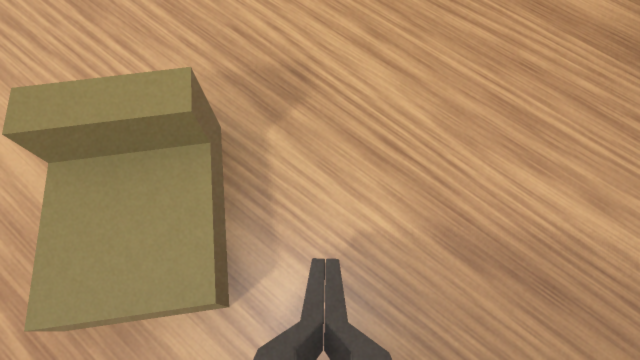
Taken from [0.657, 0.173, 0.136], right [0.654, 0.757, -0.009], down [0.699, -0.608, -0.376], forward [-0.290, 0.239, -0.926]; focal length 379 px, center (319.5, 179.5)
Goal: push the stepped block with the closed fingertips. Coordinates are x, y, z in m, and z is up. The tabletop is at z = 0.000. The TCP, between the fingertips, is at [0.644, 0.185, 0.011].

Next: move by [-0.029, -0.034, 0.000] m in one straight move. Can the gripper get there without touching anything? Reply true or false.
false

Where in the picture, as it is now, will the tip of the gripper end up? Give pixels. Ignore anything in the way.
[187, 276]

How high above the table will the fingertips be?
0.011 m
